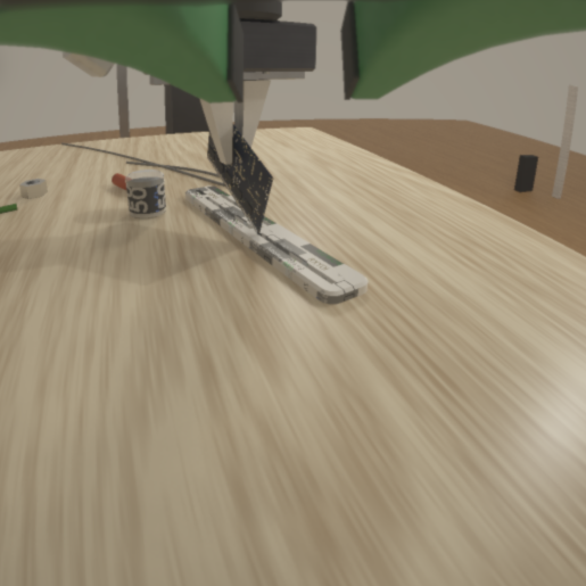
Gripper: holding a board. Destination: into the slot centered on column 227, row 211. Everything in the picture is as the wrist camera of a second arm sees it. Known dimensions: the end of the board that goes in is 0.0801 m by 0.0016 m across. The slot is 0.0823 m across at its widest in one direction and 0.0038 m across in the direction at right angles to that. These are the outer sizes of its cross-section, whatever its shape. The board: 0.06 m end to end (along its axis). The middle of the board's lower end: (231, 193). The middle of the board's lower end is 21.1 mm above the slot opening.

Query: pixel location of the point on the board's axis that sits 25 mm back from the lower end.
(234, 170)

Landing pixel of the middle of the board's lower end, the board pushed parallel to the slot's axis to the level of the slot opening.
(232, 220)

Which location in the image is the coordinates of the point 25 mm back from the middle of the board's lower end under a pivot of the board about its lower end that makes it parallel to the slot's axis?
(230, 160)

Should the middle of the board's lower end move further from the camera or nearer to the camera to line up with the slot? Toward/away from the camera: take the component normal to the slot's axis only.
further

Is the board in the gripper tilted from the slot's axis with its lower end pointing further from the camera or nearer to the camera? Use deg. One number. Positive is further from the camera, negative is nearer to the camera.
33

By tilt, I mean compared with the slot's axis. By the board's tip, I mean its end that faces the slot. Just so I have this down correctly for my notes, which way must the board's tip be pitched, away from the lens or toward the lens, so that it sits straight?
Toward

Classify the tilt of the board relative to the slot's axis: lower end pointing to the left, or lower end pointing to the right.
left

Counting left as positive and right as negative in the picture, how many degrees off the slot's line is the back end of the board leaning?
-6°

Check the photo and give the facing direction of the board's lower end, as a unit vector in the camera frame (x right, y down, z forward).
[-0.19, 0.59, 0.78]

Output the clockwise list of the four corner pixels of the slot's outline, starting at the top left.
(204, 197), (208, 196), (254, 227), (250, 228)

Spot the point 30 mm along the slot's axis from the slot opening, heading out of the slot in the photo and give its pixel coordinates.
(226, 174)

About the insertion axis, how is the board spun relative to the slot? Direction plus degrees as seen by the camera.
CCW 3°

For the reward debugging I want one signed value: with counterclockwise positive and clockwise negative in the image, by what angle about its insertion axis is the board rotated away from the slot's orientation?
3°
